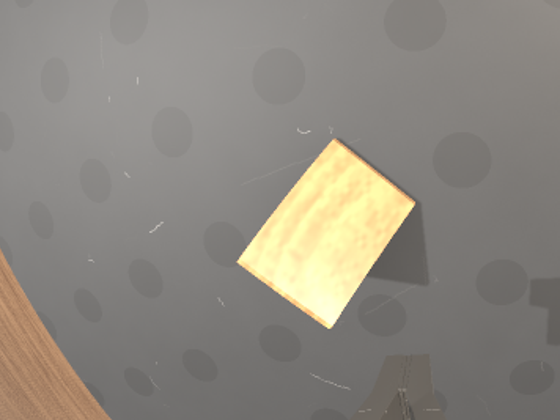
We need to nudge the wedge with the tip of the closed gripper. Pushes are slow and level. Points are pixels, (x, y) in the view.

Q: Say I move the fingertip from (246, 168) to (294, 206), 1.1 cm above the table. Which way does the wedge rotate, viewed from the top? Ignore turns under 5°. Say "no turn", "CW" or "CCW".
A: no turn
